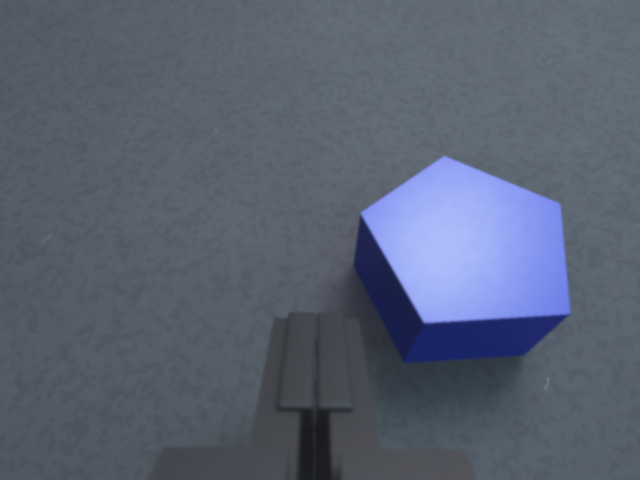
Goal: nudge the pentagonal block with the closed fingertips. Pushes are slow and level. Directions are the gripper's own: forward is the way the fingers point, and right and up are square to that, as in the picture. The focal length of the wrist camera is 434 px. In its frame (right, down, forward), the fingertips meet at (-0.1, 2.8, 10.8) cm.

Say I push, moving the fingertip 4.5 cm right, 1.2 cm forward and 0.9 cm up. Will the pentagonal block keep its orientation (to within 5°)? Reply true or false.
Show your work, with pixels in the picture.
The push goes from (315, 350) to (484, 299).
In the picture, it goes mostly right.
The center of mass is at (456, 262). Projected to the push's height, it's at (465, 244).
The push's line passes below the center of mass.
Pushing right, below the center of mass, turns it counterclockwise.
Answer: false
